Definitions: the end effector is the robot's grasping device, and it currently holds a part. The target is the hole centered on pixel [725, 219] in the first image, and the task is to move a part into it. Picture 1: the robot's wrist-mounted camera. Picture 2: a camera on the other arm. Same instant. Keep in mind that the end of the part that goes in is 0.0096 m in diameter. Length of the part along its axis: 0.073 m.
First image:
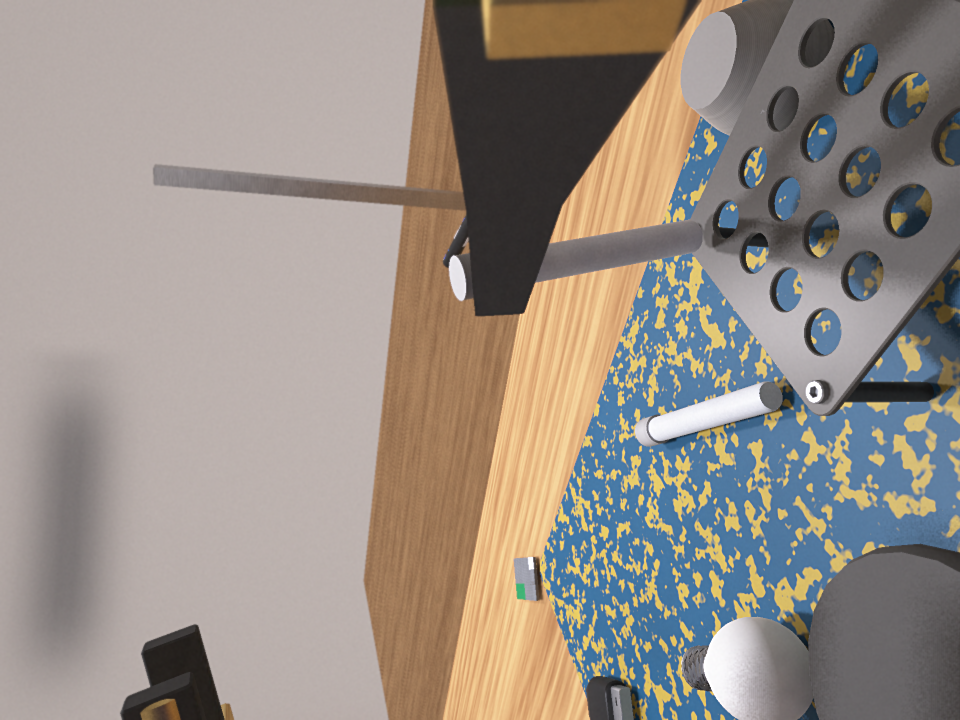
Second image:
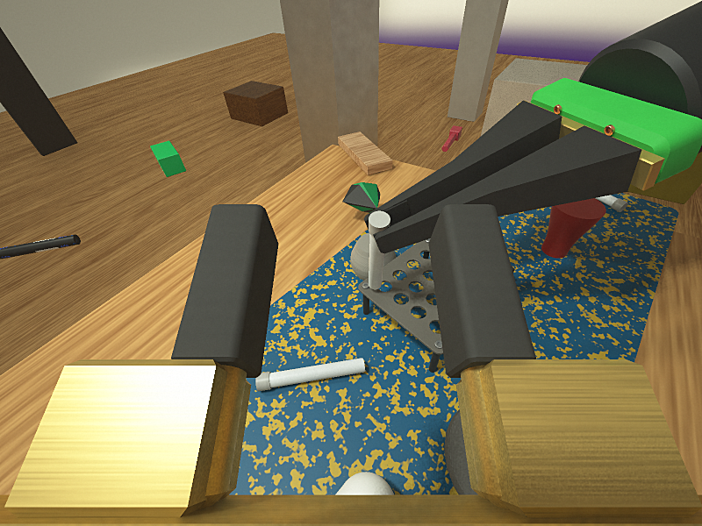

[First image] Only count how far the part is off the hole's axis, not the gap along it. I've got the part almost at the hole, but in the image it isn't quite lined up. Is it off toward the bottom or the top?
bottom

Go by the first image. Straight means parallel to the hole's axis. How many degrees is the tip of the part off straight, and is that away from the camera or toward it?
5.0°, away from the camera

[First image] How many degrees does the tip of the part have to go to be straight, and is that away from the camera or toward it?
5.0°, toward the camera

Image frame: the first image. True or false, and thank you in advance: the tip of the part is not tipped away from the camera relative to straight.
False

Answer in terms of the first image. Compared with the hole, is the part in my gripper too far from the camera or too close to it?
It's too far from the camera.

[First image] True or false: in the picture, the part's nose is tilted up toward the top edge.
True
